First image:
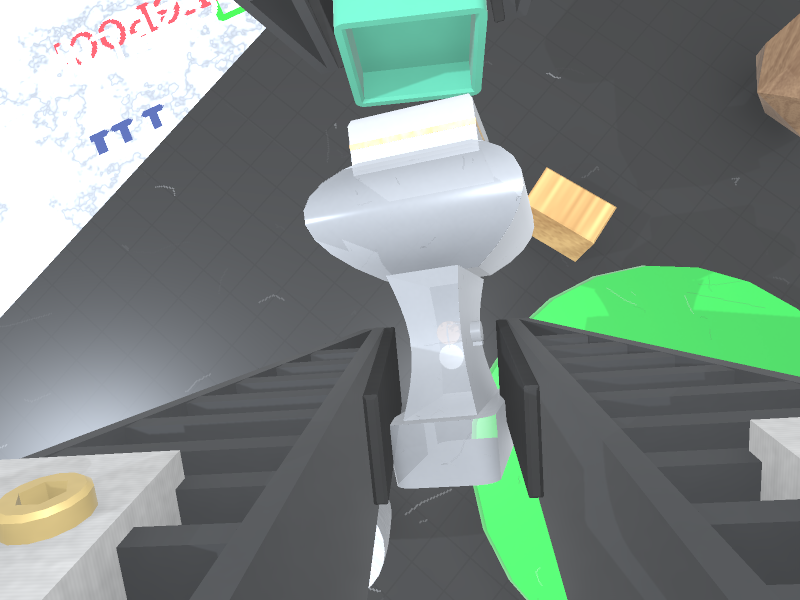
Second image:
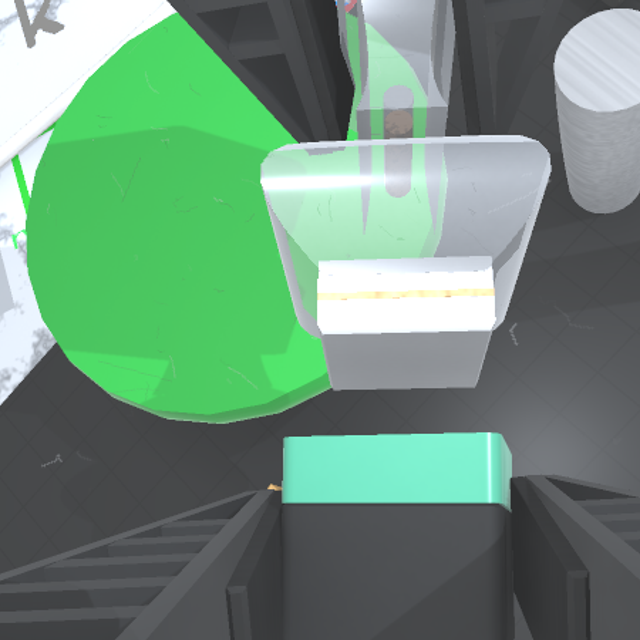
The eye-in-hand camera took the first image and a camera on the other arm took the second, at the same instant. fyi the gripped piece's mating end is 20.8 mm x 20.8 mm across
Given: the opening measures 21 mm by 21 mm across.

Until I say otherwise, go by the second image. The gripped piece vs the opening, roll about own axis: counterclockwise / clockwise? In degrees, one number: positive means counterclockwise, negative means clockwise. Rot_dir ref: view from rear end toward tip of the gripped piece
11

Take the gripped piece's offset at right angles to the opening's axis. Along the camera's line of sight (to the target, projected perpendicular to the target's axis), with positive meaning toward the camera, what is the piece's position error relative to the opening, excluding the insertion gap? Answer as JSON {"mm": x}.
{"mm": -2.4}

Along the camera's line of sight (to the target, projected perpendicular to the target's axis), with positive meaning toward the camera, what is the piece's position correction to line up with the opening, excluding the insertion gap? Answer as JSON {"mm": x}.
{"mm": 2.4}

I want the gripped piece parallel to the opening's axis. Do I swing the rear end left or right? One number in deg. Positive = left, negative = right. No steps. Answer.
-1

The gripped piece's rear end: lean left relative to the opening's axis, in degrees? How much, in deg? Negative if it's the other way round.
1

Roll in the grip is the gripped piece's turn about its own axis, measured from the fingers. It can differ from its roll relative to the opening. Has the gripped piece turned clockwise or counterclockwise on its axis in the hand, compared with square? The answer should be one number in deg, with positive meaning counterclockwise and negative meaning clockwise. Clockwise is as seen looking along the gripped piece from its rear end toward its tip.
11

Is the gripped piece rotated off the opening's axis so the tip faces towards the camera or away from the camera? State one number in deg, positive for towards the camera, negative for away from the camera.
9

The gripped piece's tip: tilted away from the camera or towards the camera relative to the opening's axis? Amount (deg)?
Towards, 9°
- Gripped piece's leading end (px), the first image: (422, 127)
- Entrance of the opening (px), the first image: (414, 63)
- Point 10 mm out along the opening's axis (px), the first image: (417, 114)
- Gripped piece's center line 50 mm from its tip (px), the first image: (458, 410)
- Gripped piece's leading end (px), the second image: (404, 363)
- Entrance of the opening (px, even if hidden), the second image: (405, 447)
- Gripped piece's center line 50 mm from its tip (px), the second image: (397, 44)
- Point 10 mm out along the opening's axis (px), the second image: (405, 368)
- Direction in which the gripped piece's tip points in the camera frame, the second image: [0.00, 0.96, -0.29]
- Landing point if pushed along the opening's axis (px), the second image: (404, 449)
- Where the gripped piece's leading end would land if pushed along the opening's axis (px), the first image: (417, 71)

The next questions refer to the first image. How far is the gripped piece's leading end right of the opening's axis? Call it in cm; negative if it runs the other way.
0.06

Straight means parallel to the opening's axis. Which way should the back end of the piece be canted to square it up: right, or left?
It should be canted left.

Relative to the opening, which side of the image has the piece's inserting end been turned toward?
Left
